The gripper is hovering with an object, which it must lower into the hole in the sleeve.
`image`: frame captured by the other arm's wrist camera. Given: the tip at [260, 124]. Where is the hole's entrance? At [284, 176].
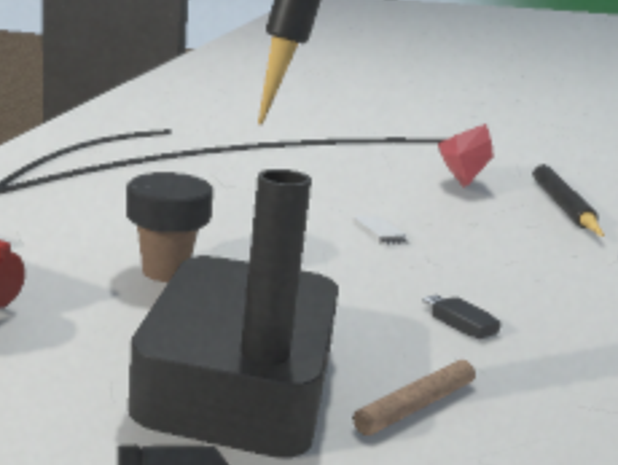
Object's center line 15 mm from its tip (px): [277, 66]
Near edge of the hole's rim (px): [284, 183]
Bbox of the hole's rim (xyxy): [263, 170, 306, 183]
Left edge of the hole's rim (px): [263, 175]
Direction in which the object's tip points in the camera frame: [-0.25, 0.93, 0.27]
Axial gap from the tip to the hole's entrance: 14.2 mm
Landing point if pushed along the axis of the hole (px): [254, 177]
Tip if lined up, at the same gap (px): [290, 124]
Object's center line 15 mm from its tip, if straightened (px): [265, 65]
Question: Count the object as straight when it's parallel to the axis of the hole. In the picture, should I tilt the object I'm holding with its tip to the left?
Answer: No
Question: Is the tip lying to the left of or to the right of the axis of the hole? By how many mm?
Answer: 7.6 mm left
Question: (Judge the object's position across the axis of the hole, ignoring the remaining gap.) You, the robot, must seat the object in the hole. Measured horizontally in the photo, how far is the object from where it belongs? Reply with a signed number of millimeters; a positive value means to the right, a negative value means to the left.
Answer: -7.6 mm
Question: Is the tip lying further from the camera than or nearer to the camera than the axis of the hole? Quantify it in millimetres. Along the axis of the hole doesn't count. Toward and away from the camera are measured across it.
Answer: Unclear from this view: probably between 7.0 mm nearer and 4.0 mm further. A closer look or another angle would help.
